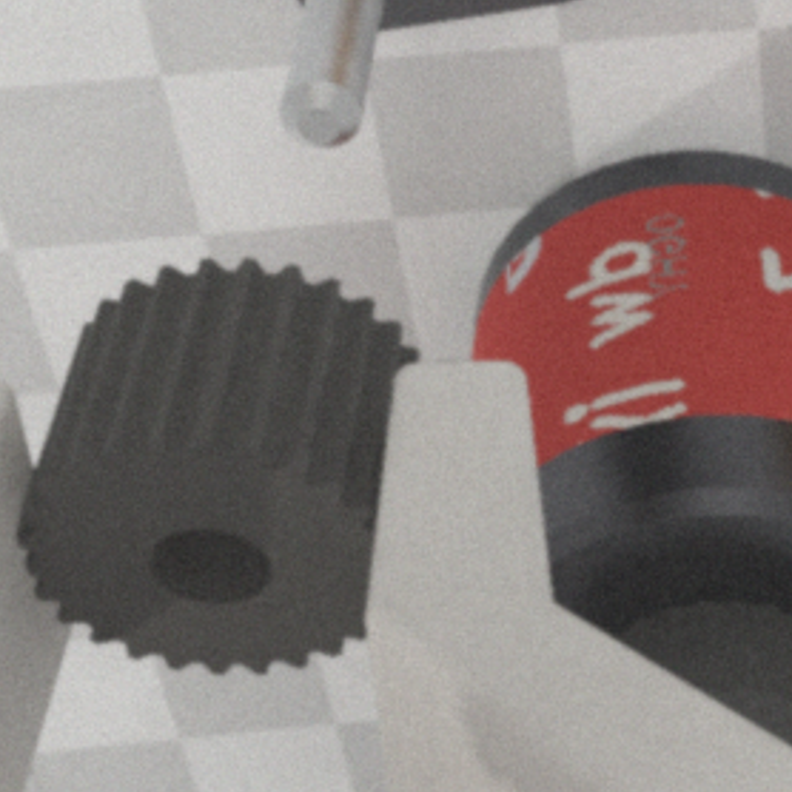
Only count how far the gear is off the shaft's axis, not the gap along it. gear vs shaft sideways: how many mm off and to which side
0.6 mm, left

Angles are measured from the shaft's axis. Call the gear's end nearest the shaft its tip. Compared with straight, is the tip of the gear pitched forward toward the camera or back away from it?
The tip is pitched forward toward the camera.

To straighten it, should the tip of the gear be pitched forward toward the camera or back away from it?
The tip should be pitched back away from the camera.

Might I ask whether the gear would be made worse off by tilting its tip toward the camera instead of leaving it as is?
Yes

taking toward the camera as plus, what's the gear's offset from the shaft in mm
+1.7 mm

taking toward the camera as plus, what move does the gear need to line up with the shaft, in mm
-1.7 mm
